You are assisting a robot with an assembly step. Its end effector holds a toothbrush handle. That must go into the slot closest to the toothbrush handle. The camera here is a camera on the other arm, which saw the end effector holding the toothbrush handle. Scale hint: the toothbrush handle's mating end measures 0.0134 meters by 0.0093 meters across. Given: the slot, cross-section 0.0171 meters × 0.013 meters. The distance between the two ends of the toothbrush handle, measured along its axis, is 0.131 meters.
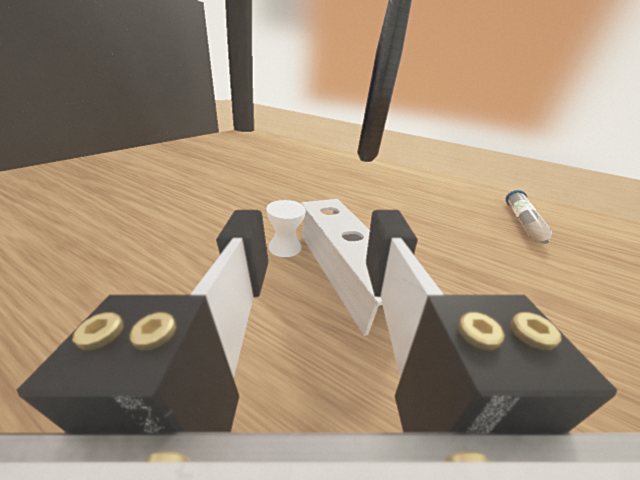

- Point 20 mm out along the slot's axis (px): (357, 211)
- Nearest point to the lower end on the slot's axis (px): (369, 161)
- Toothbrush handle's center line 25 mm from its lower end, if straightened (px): (375, 114)
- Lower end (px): (366, 160)
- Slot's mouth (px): (352, 236)
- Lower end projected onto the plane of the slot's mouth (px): (350, 235)
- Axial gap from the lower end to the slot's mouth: 54 mm
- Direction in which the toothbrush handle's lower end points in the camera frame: [-0.10, 0.81, 0.57]
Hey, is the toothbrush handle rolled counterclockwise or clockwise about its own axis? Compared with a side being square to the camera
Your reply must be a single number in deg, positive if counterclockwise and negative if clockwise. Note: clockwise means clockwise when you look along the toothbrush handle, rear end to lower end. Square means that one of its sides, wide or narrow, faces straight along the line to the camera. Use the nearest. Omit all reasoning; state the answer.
36
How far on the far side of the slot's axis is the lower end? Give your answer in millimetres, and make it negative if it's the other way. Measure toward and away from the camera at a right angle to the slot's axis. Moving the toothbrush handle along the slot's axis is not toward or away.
0
